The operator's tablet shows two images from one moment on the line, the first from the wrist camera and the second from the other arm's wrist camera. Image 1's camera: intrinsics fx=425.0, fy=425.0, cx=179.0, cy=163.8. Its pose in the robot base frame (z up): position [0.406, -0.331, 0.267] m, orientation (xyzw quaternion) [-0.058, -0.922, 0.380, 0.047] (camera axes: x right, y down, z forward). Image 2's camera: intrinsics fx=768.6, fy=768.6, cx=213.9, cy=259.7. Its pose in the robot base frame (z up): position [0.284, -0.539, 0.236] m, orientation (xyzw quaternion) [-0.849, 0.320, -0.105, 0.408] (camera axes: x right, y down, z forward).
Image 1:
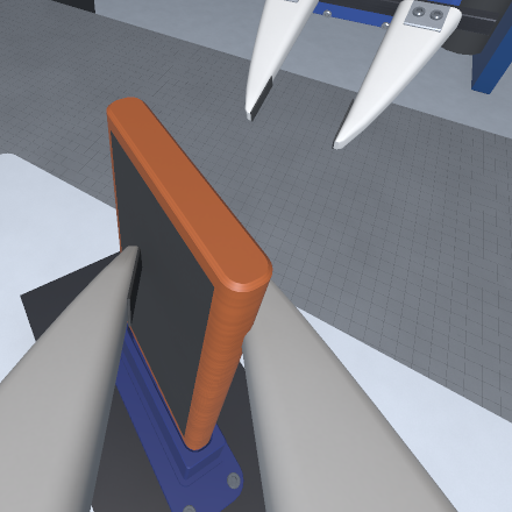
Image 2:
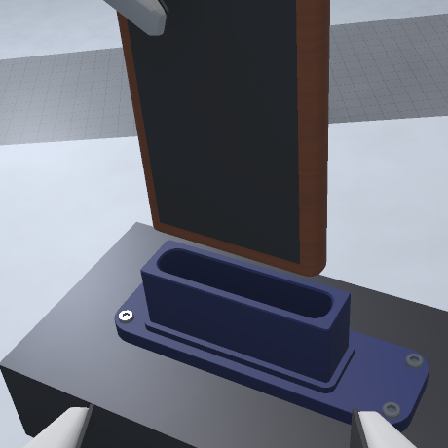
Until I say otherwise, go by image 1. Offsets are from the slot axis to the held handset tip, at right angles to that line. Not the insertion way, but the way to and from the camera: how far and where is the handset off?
3.0 mm too close to the camera

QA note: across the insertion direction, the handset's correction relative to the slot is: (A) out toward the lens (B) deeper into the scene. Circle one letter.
B

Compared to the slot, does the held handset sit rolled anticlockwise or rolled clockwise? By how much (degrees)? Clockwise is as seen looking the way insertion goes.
clockwise, 1 deg

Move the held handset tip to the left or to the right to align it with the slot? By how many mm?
right, 0.6 mm

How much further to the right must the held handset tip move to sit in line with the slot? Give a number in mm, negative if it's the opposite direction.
+0.6

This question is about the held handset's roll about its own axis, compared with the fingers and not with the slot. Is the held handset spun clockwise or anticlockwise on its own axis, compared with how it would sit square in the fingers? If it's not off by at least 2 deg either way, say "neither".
anticlockwise

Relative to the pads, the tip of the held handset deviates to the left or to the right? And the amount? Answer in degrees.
left, 3 deg

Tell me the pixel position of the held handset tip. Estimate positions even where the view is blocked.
(165, 372)

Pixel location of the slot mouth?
(166, 375)

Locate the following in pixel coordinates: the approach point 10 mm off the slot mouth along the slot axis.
(166, 367)

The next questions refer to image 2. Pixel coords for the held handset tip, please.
(236, 245)

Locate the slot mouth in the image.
(241, 281)

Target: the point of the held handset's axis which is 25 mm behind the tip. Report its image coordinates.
(230, 178)

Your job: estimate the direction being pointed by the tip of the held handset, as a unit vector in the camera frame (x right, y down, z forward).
[0.08, 0.76, 0.65]

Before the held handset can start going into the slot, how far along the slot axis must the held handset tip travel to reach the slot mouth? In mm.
12.5 mm

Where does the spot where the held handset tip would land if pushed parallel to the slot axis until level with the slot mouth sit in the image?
(238, 275)

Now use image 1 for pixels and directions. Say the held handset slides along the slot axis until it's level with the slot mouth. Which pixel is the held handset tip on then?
(164, 383)
